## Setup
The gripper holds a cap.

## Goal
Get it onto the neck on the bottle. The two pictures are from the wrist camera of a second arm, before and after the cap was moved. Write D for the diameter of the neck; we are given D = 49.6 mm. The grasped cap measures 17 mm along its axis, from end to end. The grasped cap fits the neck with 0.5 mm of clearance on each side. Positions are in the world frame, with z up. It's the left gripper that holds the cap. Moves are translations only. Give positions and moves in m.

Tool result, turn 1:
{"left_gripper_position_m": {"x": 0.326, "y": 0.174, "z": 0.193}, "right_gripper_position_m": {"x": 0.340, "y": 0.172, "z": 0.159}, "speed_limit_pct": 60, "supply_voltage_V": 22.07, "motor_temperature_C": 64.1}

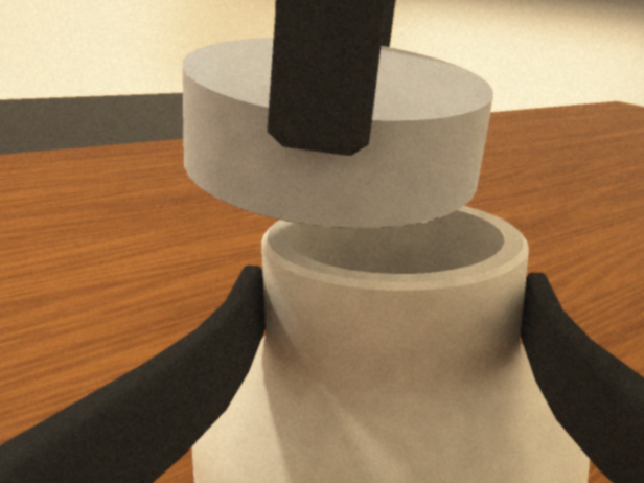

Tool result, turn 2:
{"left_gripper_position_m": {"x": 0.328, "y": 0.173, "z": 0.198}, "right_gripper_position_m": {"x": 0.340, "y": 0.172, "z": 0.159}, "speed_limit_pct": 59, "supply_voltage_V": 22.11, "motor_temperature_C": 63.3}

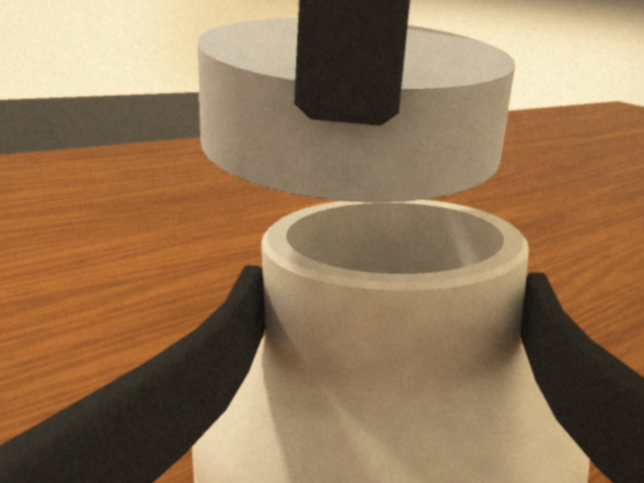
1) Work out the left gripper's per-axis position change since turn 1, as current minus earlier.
{"x": 0.002, "y": -0.001, "z": 0.005}
